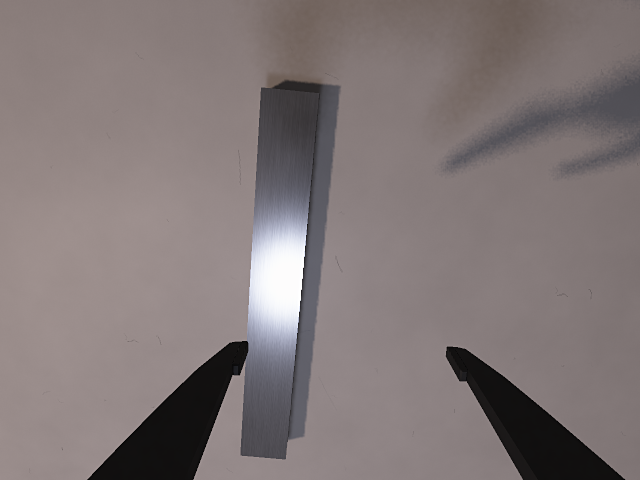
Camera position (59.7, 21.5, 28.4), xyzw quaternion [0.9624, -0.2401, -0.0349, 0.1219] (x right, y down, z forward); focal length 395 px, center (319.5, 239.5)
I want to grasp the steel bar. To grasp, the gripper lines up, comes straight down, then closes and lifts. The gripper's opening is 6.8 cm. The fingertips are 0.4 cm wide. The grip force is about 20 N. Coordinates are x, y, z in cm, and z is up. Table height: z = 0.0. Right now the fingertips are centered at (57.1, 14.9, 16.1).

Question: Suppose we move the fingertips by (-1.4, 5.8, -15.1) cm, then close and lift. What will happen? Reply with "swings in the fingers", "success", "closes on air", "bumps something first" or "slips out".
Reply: swings in the fingers

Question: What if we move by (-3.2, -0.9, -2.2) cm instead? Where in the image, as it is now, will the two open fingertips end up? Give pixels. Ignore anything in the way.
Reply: (203, 369) and (367, 373)

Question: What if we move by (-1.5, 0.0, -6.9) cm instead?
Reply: (248, 290) and (379, 293)
